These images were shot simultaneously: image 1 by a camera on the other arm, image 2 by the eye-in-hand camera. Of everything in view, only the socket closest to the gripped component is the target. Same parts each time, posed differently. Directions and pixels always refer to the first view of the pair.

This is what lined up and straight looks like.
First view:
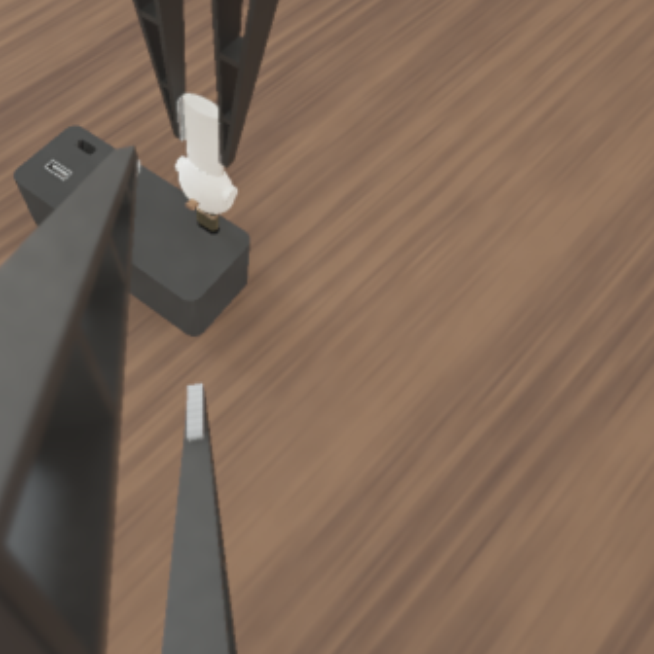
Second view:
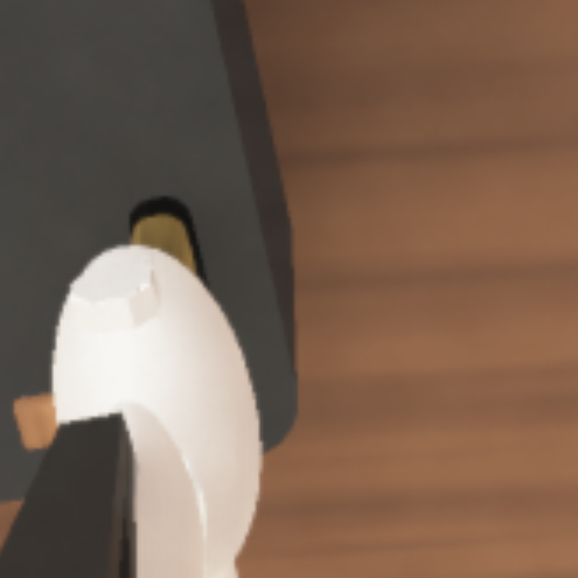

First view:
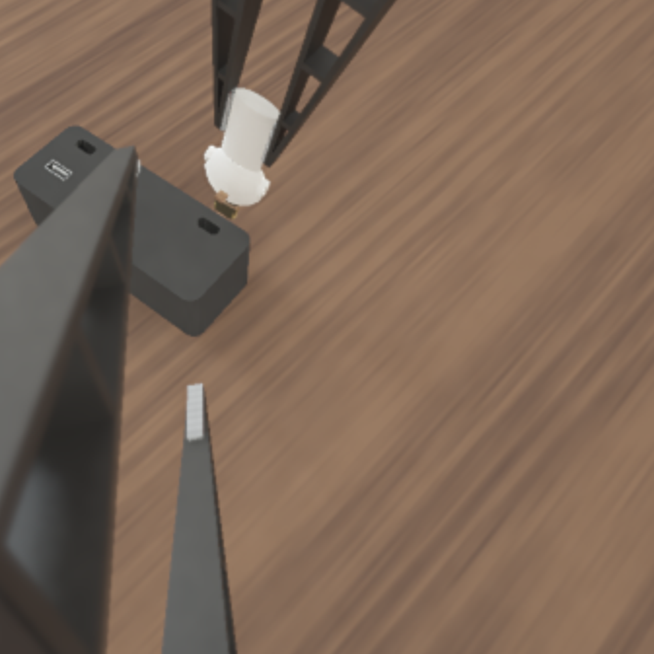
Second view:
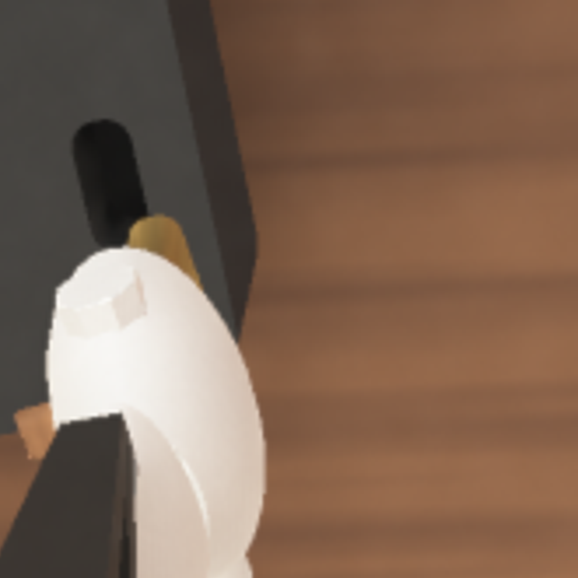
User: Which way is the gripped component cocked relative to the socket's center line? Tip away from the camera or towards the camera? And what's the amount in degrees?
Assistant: Away, 6.3°

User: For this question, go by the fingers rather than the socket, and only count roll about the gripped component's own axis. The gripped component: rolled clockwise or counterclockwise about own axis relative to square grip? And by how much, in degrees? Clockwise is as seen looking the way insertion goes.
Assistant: Counterclockwise, 5.1°

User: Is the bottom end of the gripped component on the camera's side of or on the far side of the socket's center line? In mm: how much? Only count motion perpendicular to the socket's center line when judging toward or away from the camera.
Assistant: Far side, 0.2 mm
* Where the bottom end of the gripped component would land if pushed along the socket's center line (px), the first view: (224, 225)

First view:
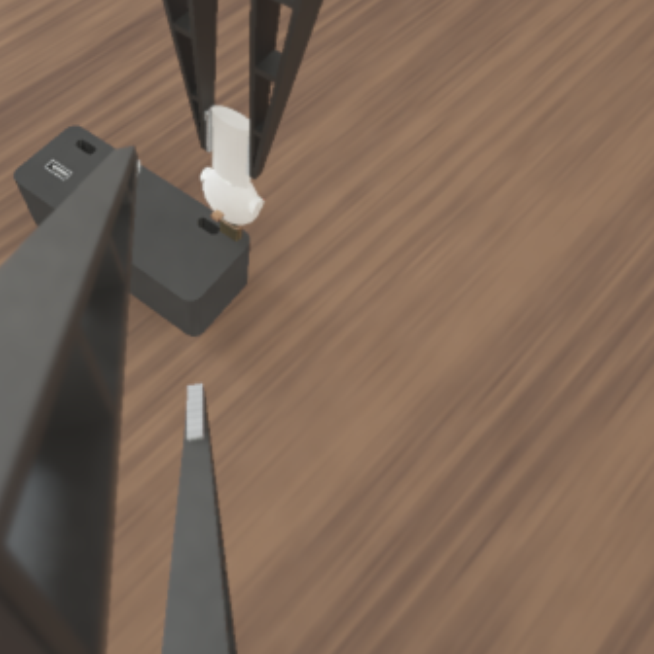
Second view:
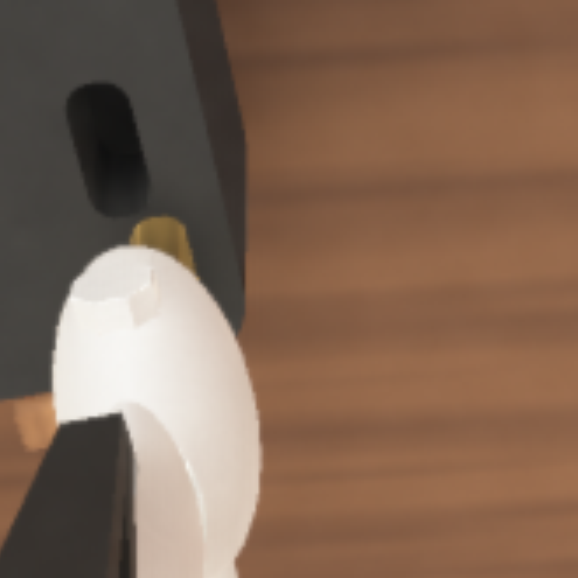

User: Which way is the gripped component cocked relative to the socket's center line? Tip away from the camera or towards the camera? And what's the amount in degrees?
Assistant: Towards, 0.1°

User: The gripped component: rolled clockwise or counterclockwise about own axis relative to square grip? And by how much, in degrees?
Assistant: 0.0°

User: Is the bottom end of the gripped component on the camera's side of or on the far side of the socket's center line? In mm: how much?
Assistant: Camera's side, 5.0 mm
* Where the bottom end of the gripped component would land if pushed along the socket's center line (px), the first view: (230, 234)
